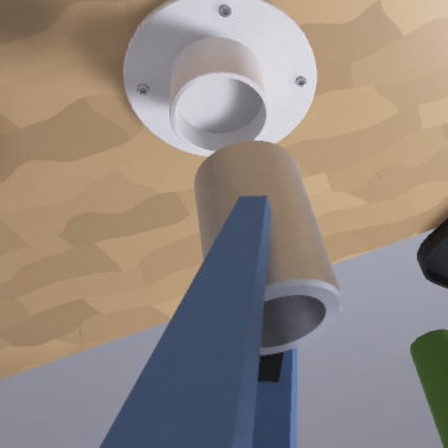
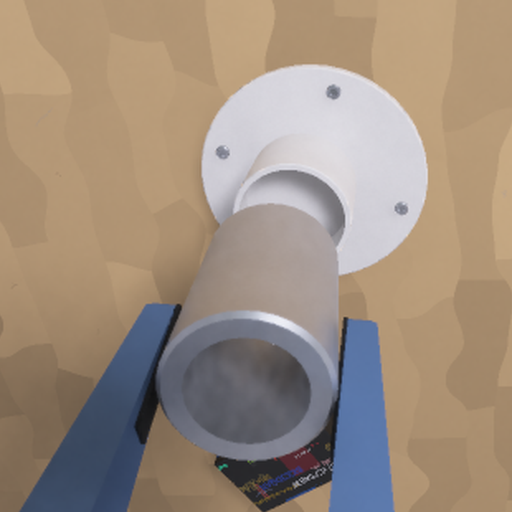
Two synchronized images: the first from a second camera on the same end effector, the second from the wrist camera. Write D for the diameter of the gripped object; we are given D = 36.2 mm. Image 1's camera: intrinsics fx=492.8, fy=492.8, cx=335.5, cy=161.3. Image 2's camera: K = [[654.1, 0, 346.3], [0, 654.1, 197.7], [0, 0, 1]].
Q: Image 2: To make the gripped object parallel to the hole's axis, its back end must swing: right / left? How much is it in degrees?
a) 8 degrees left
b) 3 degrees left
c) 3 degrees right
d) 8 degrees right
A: b
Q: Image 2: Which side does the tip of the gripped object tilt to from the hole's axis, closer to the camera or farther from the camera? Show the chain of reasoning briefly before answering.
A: If it were straight, the gripped object would be seen about 32° from end-on
It's seen about 28° from end-on
Its back end leans 32 - 28 = 4° closer to the camera, so its tip points farther from the camera
=> farther
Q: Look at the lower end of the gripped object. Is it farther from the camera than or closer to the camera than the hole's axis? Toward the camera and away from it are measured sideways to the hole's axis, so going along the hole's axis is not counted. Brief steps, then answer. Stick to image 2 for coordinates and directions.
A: Image 2: tip at [273, 263], hole at [291, 219]
Image 1: tip at [247, 180], hole at [221, 116]
Let g be the gap along the axis, d the offset away from image 2's camera, and s the offset to the right in image 2
s ≈ -1.2 mm
In image 2 it looks 13.2 mm out along the axis: 0.47 g + 0.89 d + 0.01 s = 13.2
In image 1 it looks 22.7 mm out along the axis: 0.56 g - 0.07 d + 0.83 s = 22.7
Solving: g = 41.4 mm, d = -7.0 mm
=> closer
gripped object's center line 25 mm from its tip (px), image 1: [260, 235]
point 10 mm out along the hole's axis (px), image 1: [222, 130]
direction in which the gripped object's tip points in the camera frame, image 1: [-0.28, -0.67, 0.69]
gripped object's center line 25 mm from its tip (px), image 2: [263, 311]
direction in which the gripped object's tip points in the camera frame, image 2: [-0.01, -0.36, 0.93]
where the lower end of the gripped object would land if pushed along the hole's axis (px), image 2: [294, 200]
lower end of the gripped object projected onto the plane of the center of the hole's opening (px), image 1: [239, 113]
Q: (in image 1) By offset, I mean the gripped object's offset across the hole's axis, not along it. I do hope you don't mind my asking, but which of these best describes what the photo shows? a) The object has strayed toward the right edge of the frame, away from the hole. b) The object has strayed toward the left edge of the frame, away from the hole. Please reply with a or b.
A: a
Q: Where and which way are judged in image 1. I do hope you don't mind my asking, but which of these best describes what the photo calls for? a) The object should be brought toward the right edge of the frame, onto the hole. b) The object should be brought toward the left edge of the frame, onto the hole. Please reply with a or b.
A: b
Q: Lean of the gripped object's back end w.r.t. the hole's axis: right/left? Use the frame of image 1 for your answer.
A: right
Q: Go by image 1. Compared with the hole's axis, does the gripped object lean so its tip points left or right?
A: left
